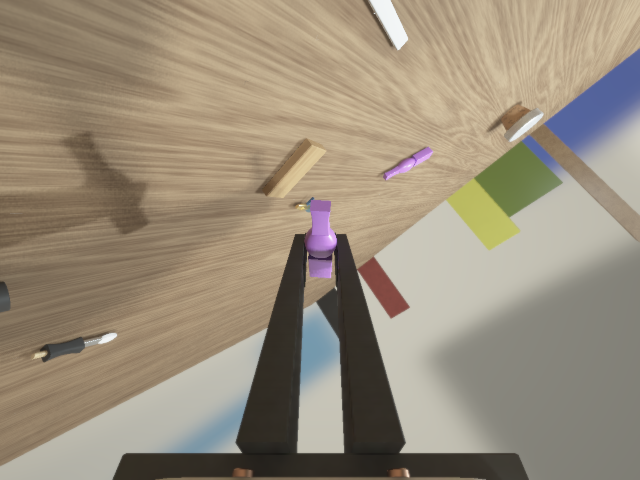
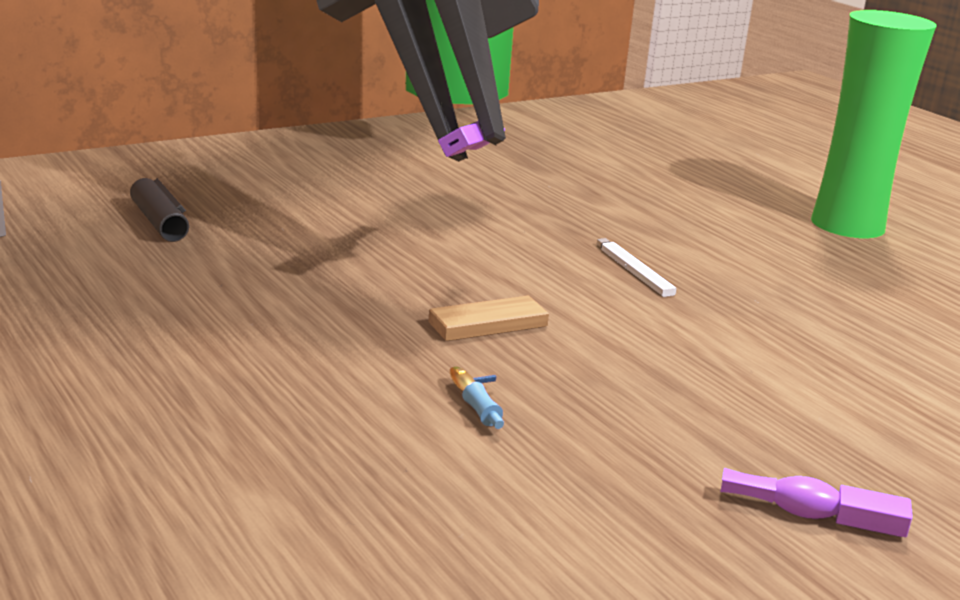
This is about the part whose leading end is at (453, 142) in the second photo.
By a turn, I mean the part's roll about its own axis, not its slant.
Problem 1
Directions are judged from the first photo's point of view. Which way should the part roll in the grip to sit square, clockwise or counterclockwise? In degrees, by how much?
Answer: 4 deg counterclockwise
